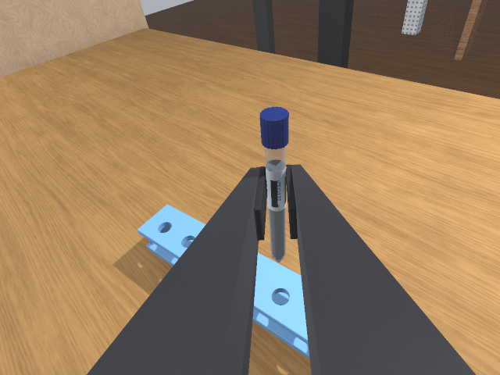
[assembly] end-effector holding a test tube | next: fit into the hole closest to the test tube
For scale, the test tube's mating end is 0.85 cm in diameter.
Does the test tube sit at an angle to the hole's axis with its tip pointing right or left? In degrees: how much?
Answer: Left, 2 deg
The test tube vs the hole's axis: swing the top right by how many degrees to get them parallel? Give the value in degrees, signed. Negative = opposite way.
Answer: -2
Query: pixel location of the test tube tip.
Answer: (278, 261)
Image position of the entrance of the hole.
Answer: (280, 296)
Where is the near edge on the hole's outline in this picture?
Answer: (281, 305)
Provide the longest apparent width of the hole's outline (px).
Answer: 18 px
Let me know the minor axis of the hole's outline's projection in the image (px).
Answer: 17 px
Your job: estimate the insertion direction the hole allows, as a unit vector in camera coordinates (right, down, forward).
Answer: [0.12, 0.73, 0.67]
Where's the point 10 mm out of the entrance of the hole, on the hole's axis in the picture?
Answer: (279, 288)
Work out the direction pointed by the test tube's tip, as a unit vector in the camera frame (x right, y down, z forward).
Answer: [0.08, 0.74, 0.67]
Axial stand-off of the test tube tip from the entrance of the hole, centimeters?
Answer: 4.25 cm
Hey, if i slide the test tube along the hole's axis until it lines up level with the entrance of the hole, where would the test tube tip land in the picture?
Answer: (282, 297)
